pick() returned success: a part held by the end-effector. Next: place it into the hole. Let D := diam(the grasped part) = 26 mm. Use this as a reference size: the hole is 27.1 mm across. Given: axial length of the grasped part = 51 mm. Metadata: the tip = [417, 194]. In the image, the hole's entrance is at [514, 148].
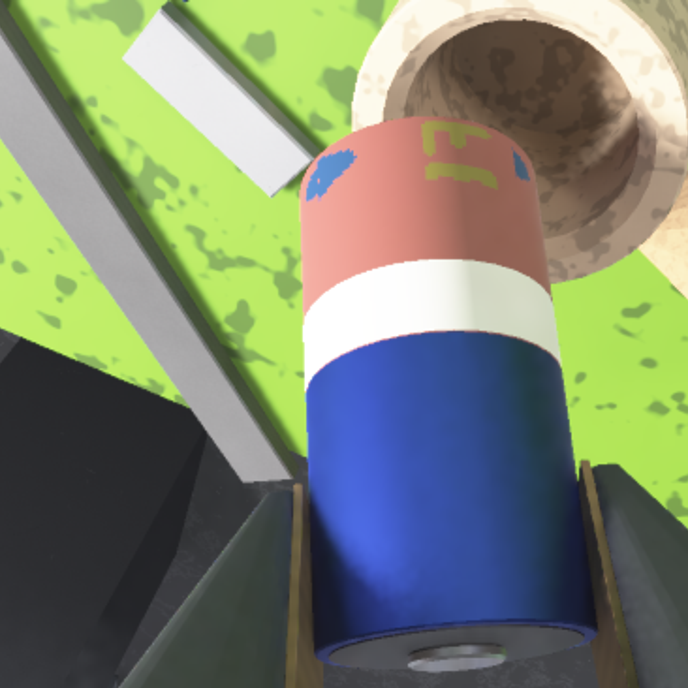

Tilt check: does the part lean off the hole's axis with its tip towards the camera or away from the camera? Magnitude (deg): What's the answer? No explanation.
Towards, 16°

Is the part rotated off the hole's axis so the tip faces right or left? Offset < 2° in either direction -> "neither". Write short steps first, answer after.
Tip at [417, 194]
50 mm back along its center line: [456, 650]
If it were straight, that would be at [258, 553]
The difference has a component of 229.5 px right
At about 11.9 px/mm, that's 229.5 / 11.9 = 19.3 mm
Its back end leans asin(19.3 / 50) = 23° that way, so its tip points left
Answer: Left

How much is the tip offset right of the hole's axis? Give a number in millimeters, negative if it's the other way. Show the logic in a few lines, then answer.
Tip at [417, 194], hole at [514, 148]
Gap along the axis ≈ 8.0 mm
Pushed straight in, it lands at [434, 156]
Its miss has a component of 71.8 px left
Scale that way ≈ 8.75 px/mm
Offset = 71.8 / 8.75 = 8.2 mm
Answer: -8.2

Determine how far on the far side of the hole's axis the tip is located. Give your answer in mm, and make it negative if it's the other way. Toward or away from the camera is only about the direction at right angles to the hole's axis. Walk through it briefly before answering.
Tip at [417, 194], hole at [514, 148]
Gap along the axis ≈ 8.0 mm
Pushed straight in, it lands at [434, 156]
Its miss has a component of 38.3 px away from the camera
Scale that way ≈ 7.79 px/mm
Offset = 38.3 / 7.79 = 4.9 mm
Answer: +4.9
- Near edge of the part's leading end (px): [458, 115]
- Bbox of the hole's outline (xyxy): [399, 27, 637, 249]
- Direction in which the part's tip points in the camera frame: [-0.07, -0.93, 0.35]
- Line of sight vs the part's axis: 54°
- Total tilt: 28°
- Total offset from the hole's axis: 9.6 mm
